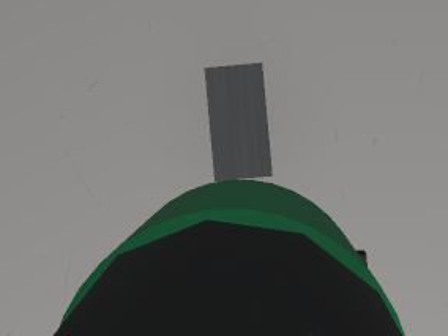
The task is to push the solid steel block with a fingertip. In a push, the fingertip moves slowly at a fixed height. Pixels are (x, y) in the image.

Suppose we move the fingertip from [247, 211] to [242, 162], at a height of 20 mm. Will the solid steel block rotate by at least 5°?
No

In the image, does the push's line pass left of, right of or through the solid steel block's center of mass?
Through it

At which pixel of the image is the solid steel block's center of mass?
[239, 121]

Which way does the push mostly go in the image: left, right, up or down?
up
